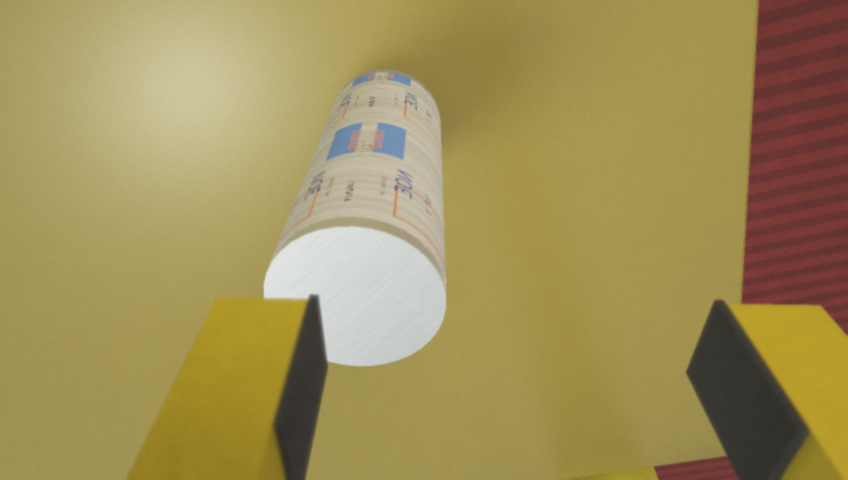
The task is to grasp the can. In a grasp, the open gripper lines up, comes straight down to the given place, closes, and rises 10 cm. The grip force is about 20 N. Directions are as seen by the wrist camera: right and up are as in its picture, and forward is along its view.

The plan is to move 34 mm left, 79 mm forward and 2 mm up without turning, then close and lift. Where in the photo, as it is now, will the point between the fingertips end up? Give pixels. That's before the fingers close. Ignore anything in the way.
(358, 282)

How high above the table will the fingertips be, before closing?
126 mm

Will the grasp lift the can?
Yes.

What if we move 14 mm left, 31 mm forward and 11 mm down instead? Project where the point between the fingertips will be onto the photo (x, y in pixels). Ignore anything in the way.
(424, 358)

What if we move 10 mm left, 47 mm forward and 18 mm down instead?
(440, 375)

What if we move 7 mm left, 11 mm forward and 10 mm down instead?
(461, 380)
